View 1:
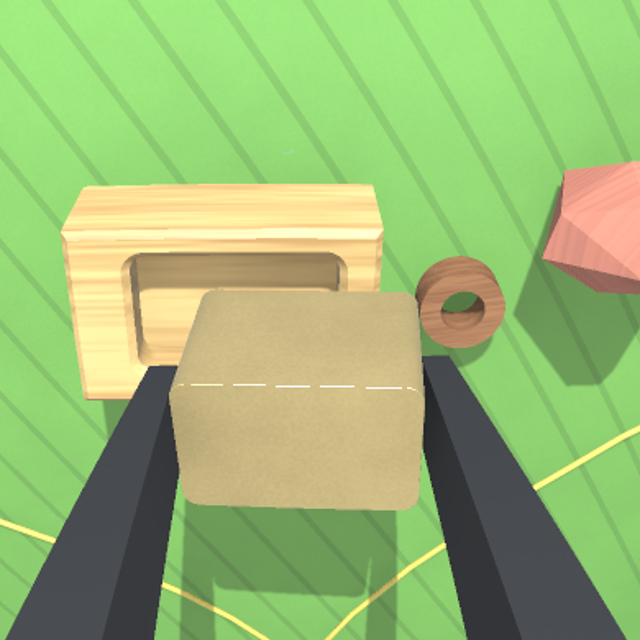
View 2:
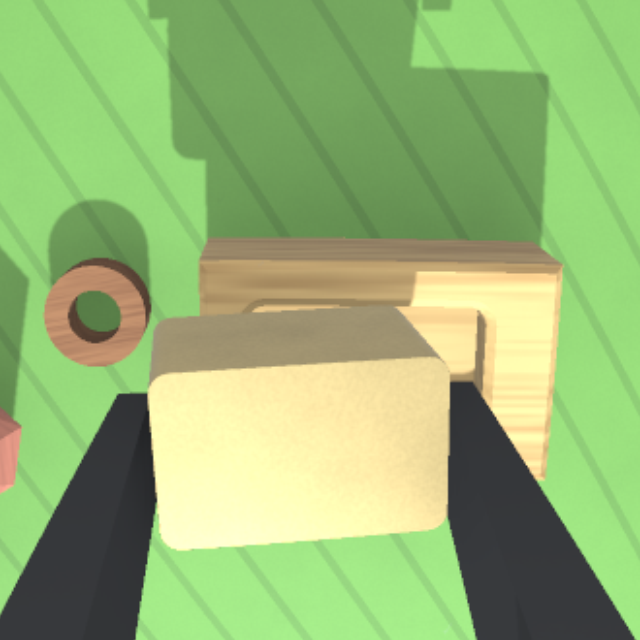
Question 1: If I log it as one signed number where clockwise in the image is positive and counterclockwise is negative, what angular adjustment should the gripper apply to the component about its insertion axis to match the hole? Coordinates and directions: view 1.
2°

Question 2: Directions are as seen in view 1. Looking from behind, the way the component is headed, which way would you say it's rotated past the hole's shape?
Counterclockwise.

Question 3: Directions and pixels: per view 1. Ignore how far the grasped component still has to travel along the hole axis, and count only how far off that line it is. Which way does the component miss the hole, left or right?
right

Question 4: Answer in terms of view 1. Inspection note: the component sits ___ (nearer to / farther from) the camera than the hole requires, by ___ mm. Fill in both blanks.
Farther from, 2 mm

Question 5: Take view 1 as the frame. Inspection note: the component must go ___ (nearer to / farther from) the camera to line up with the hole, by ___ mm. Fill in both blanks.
Nearer to, 2 mm

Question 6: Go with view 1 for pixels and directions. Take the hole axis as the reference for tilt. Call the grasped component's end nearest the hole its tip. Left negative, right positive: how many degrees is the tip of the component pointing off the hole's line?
5°

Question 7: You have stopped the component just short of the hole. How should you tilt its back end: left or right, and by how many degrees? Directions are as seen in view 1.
Right, 5°
